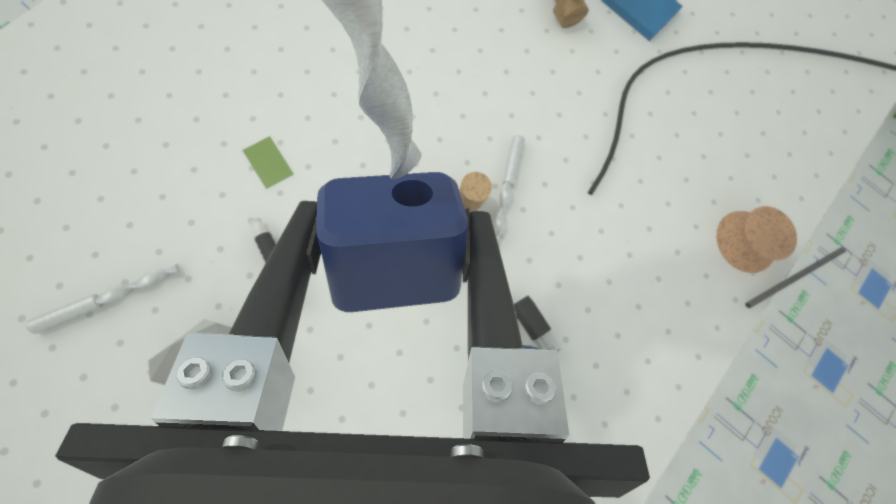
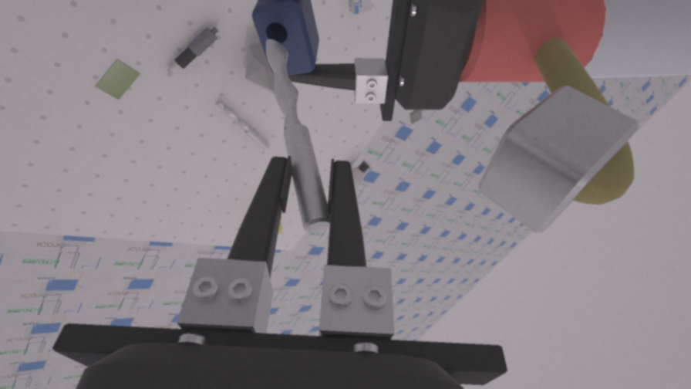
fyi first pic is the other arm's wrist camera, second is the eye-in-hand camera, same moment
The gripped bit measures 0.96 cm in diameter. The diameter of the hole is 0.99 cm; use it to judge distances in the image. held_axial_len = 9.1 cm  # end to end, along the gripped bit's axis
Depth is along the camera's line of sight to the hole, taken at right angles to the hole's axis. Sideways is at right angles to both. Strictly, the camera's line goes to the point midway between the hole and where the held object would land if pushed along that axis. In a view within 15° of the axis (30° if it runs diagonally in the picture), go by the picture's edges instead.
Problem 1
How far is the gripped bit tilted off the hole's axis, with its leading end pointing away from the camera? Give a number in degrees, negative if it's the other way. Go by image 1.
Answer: 16

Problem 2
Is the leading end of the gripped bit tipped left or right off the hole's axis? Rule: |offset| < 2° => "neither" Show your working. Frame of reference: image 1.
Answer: Leading end at (405, 164)
30 mm back along its center line: (369, 55)
If it were straight, that would be at (403, 26)
The difference has a component of 32.7 px left
At about 5.84 px/mm, that's 32.7 / 5.84 = 5.6 mm
Its back end leans asin(5.6 / 30) = 11° that way, so its leading end points right
Answer: Right

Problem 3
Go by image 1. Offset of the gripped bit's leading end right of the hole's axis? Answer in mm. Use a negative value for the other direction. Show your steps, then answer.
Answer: Leading end at (405, 164), hole at (412, 192)
Gap along the axis ≈ 8.7 mm
Pushed straight in, it lands at (406, 194)
Its miss has a component of 6.1 px left
Scale that way ≈ 4.18 px/mm
Offset = 6.1 / 4.18 = 1.5 mm
Answer: -1.5

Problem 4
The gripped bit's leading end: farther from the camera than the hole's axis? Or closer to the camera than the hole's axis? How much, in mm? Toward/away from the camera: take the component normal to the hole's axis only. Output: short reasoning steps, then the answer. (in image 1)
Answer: Image 1: leading end at (405, 164), hole at (412, 192)
Image 2: leading end at (275, 45), hole at (276, 33)
Let g be the gap along the axis, d the offset away from image 1's camera, and s the offset to the right in image 1
s ≈ -1.5 mm
In image 1 it looks 6.3 mm out along the axis: 0.77 g + 0.64 d + 0.01 s = 6.3
In image 2 it looks 1.2 mm across the axis (right is positive): -0.88 d - 0.47 s = 1.2
Solving: g = 8.7 mm, d = -0.6 mm
Answer: 0.6 mm closer
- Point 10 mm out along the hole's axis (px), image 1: (412, 158)
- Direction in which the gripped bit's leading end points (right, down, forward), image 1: [0.12, 0.44, 0.89]
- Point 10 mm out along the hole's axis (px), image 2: (273, 44)
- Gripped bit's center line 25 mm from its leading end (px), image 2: (284, 84)
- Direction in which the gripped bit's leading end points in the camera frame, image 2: [-0.25, -0.84, 0.48]
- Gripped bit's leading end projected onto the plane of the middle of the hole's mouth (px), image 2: (278, 36)

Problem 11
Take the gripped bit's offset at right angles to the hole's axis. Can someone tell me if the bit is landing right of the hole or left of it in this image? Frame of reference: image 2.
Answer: It's landing right of it.

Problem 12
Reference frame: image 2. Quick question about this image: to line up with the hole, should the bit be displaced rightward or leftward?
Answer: It should be displaced leftward.

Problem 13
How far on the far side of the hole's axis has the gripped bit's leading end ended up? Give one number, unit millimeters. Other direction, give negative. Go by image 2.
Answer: 1.0
